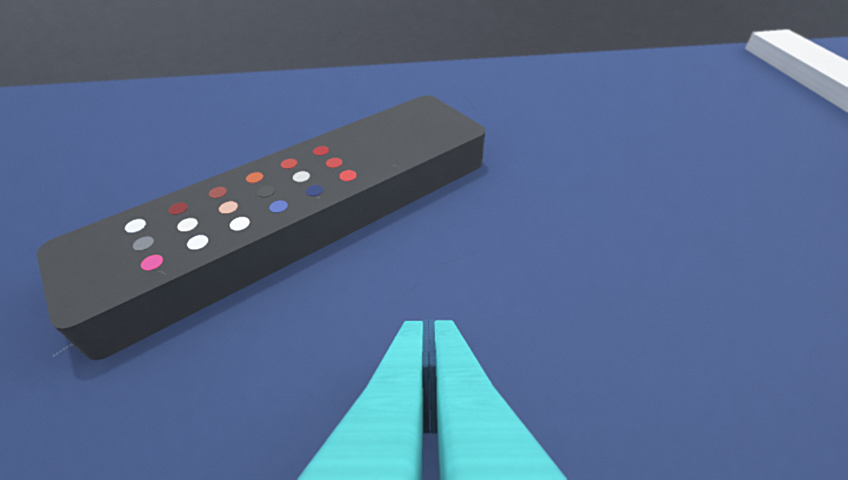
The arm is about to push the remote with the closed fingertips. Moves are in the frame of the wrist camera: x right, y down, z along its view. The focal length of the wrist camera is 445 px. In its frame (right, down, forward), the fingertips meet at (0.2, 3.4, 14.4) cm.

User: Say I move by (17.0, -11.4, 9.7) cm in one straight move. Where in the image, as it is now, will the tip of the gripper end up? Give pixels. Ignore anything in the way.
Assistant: (741, 91)

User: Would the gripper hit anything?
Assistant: No
